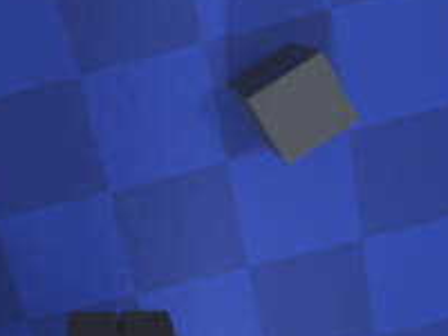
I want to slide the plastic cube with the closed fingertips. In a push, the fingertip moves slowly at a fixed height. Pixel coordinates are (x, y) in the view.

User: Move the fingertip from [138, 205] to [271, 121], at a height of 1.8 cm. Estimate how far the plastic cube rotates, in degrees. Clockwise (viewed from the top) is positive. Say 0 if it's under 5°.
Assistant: 0
